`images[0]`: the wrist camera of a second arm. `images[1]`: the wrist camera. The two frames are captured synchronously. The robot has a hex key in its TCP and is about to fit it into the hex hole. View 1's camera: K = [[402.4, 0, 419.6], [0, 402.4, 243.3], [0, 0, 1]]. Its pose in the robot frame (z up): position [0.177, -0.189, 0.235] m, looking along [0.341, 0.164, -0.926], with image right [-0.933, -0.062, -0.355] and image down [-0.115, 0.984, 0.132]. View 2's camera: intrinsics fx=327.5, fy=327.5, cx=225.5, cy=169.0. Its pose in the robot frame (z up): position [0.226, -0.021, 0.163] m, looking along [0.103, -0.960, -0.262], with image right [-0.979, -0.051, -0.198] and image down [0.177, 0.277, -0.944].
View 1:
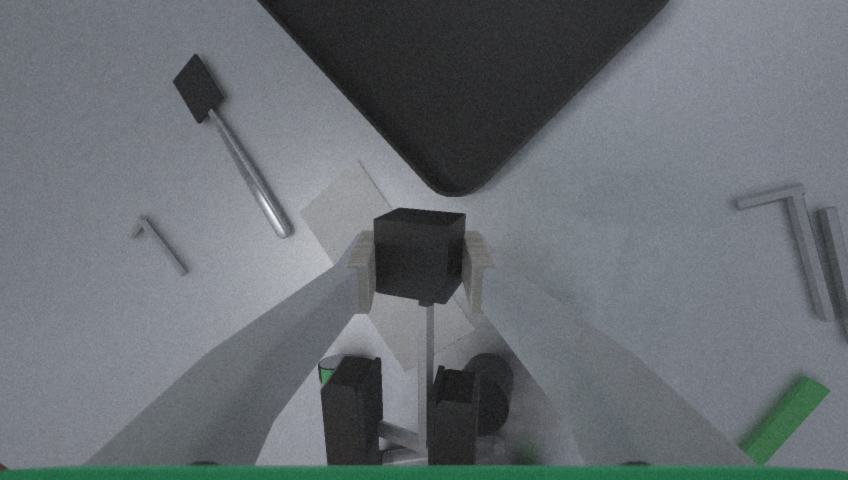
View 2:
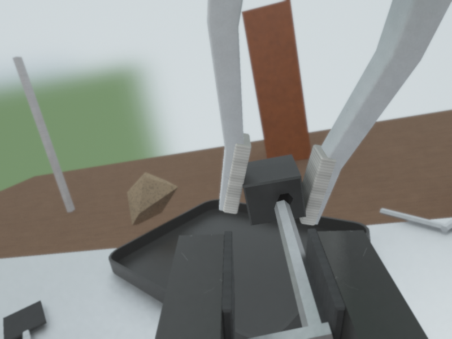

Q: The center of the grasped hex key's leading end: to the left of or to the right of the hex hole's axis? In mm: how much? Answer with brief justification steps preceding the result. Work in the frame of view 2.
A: Tip at (281, 206), hex hole at (285, 199)
Gap along the axis ≈ 4.6 mm
Pushed straight in, it lands at (280, 200)
Its miss has a component of 5.0 px to the left
Scale that way ≈ 2.38 px/mm
Offset = 5.0 / 2.38 = 2.1 mm
Answer: Left, 2.1 mm
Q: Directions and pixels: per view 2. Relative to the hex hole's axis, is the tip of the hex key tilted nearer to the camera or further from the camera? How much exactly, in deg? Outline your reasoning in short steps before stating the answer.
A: Tip at (281, 206)
50 mm back along its center line: (308, 301)
If it were straight, that would be at (305, 298)
The difference has a component of 3.2 px further from the camera
At about 2.78 px/mm, that's 3.2 / 2.78 = 1.2 mm
Its rear end leans asin(1.2 / 50) = 1° that way, so its tip points nearer to the camera
Answer: Nearer, 1 deg
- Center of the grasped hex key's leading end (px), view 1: (425, 302)
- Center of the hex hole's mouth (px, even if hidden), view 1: (431, 290)
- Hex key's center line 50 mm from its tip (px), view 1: (425, 421)
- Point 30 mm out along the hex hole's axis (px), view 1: (429, 367)
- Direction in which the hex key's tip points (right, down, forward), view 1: [0.00, -0.95, -0.30]
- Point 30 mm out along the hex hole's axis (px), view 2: (297, 242)
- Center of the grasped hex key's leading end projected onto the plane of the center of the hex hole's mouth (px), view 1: (426, 289)
